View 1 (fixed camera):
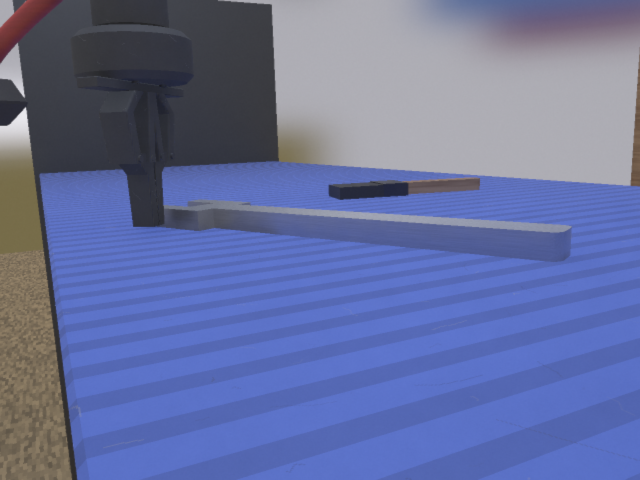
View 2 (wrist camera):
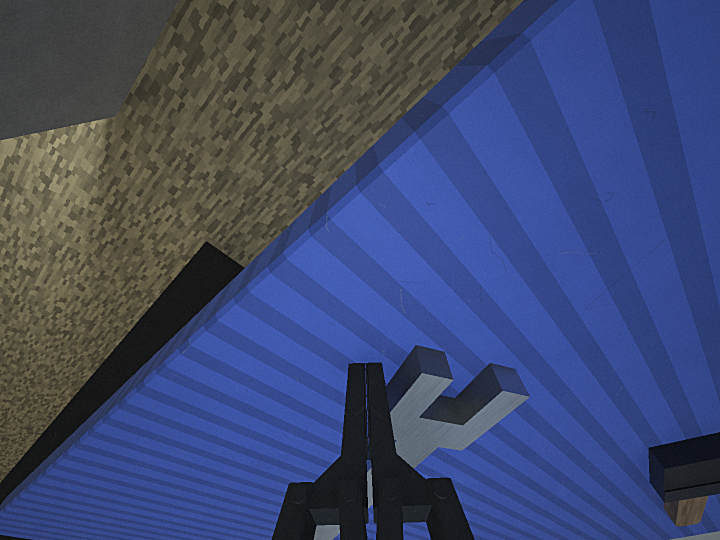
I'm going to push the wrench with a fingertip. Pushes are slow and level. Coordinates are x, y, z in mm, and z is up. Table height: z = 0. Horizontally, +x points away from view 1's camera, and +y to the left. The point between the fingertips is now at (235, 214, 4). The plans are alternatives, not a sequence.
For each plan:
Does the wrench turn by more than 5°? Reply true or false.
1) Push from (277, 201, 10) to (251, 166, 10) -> false
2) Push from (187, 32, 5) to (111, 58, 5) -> true
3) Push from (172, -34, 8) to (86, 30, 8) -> true
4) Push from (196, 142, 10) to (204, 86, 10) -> false
